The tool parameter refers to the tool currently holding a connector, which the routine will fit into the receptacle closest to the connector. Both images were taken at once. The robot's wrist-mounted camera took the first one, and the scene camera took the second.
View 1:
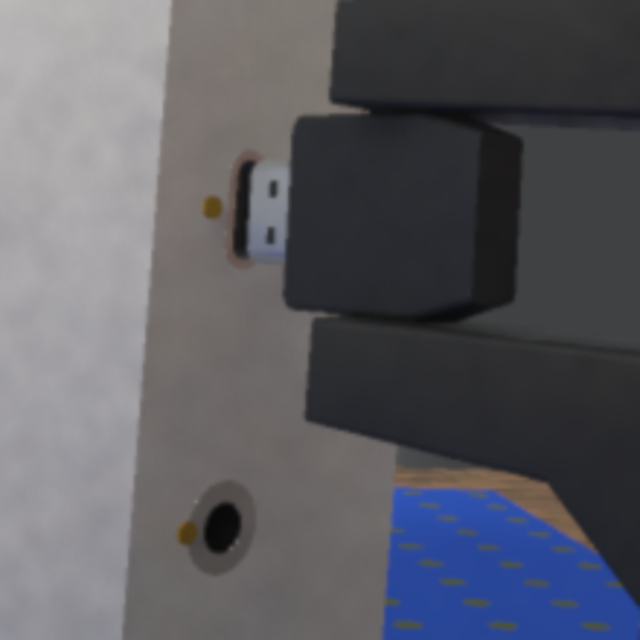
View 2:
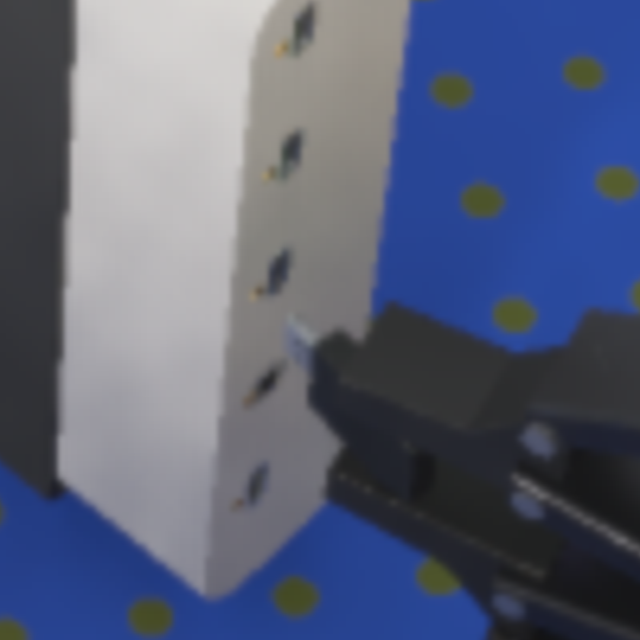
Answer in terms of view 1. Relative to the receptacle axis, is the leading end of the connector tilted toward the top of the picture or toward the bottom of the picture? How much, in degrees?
2 deg down

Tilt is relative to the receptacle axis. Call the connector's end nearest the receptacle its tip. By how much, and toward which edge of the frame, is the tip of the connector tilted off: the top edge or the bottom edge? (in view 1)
2° toward the bottom edge

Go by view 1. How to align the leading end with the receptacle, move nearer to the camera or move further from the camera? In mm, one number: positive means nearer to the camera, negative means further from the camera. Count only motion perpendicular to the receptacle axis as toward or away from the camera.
-6.0

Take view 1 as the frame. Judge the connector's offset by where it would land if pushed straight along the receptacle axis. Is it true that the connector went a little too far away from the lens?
No

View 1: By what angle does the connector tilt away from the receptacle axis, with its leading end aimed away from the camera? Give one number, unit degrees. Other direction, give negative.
10

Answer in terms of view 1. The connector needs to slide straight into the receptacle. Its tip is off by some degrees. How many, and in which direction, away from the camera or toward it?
10 degrees, away from the camera.

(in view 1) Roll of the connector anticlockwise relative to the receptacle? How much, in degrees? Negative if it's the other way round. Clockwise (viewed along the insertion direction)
0

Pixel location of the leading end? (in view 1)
[260, 212]

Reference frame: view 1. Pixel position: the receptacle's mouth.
[246, 209]

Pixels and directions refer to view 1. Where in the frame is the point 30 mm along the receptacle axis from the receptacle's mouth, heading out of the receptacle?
[527, 231]

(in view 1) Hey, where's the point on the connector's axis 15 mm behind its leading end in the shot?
[377, 215]

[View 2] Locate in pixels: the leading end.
[291, 330]

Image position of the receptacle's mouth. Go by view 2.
[278, 271]

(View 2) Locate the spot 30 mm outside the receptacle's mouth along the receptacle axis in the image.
[446, 400]

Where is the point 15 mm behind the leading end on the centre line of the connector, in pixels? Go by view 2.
[361, 405]

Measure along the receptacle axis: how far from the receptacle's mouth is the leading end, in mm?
7.6 mm

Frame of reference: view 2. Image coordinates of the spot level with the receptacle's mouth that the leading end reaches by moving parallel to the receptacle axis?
[249, 298]

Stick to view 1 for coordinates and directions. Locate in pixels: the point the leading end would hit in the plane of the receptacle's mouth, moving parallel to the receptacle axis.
[195, 207]
